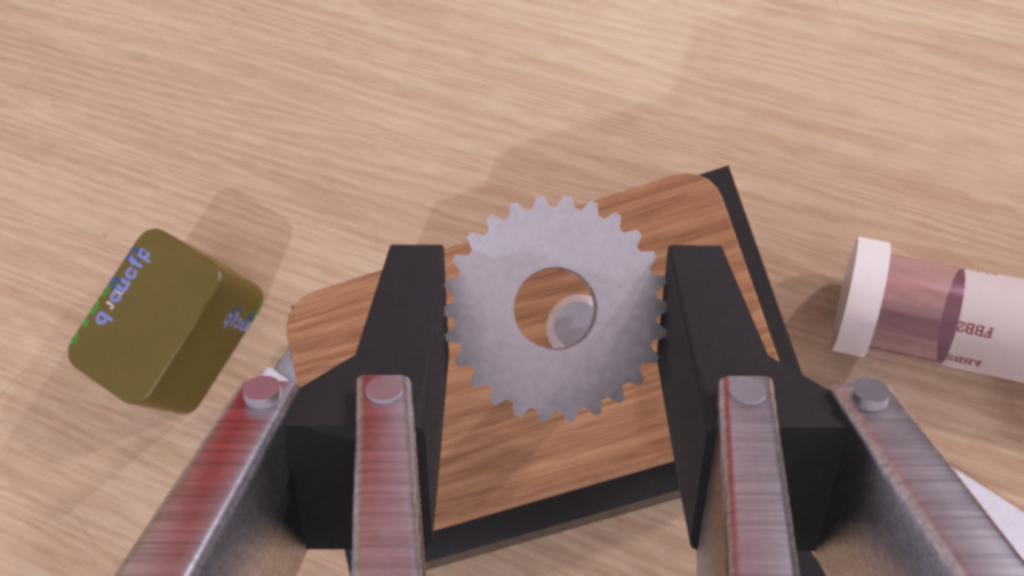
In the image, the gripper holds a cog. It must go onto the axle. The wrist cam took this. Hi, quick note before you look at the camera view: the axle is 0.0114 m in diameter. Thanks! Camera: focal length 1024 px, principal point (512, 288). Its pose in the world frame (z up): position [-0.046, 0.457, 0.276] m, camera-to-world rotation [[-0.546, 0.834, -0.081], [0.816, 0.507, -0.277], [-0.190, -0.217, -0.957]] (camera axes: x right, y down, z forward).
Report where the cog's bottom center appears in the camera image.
(553, 308)
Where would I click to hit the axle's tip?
(577, 325)
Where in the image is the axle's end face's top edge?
(577, 301)
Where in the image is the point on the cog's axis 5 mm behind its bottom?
(554, 308)
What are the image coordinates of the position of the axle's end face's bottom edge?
(578, 348)
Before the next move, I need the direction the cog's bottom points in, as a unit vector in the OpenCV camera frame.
[0.00, 0.01, 1.00]
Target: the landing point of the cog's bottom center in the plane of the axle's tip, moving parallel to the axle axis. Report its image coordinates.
(561, 318)
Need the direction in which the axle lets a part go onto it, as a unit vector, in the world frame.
[0.00, 0.00, -1.00]
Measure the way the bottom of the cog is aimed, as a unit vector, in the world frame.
[-0.07, -0.27, -0.96]
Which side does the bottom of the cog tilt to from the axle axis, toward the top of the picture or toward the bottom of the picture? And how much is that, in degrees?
Up, 12°
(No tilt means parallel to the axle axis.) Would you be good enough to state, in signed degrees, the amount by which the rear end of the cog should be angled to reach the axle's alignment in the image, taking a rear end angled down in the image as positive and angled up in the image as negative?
-12°
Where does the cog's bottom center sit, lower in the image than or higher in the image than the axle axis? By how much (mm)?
Higher, 1.3 mm
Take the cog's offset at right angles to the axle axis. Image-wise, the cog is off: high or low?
High
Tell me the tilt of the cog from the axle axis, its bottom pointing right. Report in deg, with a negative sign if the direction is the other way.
-10
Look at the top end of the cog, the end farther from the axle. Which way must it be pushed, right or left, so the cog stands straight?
Left
